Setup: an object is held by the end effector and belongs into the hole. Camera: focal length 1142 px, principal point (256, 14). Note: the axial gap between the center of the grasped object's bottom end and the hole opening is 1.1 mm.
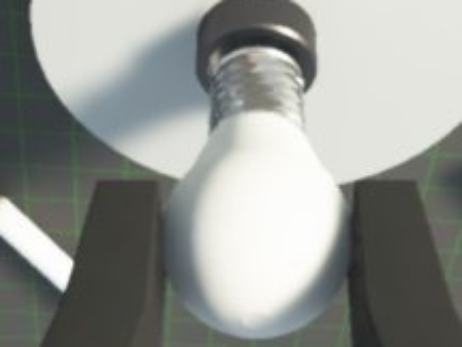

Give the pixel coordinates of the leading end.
(256, 78)
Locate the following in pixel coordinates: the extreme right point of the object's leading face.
(301, 78)
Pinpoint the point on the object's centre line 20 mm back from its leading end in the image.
(256, 200)
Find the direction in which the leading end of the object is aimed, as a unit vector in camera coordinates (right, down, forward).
[0.00, -0.66, 0.75]
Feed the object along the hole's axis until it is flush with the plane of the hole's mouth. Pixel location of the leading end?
(256, 71)
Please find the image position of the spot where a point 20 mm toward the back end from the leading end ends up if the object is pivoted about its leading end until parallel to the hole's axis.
(256, 201)
